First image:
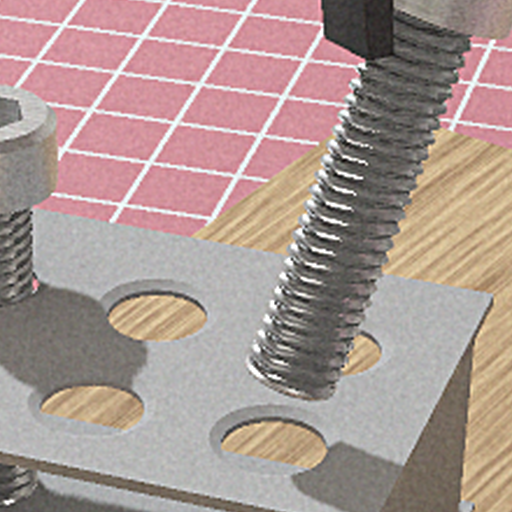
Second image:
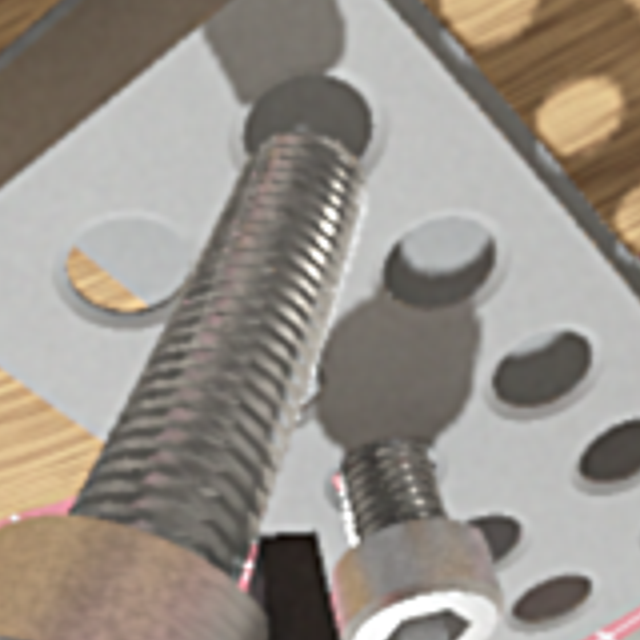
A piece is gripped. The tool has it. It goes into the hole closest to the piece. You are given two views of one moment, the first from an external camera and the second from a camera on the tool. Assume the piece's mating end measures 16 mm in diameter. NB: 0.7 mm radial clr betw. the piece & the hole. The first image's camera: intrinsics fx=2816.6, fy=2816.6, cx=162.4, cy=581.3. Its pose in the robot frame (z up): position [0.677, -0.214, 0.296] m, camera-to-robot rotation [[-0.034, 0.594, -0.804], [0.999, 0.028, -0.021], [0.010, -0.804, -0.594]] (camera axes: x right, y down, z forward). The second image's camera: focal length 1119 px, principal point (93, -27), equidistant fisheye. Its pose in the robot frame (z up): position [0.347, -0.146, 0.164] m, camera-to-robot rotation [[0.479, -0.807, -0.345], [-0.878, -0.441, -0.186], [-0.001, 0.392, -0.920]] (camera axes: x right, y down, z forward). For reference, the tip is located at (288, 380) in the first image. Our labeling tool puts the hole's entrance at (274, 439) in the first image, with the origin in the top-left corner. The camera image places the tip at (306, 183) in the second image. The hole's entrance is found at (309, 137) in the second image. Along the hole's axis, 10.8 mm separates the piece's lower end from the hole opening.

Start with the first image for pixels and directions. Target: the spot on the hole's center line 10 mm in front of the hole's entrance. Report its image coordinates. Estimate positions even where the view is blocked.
(276, 387)
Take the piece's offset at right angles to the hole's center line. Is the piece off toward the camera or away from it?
away
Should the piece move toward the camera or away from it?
toward
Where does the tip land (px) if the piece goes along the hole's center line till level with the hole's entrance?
(286, 436)
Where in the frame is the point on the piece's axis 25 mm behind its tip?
(343, 239)
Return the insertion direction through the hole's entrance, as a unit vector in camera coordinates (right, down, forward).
[-0.01, 0.80, 0.59]
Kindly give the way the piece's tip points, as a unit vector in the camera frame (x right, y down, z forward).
[-0.32, 0.86, 0.40]
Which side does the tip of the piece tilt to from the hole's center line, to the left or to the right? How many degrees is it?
18° left
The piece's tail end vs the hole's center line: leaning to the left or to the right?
right
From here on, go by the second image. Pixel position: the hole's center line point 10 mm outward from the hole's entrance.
(323, 179)
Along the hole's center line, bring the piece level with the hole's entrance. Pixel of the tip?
(293, 137)
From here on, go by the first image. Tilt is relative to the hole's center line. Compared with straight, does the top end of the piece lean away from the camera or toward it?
away
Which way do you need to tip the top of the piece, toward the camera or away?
toward
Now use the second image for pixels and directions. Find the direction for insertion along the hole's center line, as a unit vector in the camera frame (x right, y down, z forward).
[0.00, -0.39, 0.92]
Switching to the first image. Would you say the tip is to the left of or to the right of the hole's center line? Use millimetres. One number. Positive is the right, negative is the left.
1.9
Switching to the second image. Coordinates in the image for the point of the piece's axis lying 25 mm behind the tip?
(254, 314)
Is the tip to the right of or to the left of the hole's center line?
left
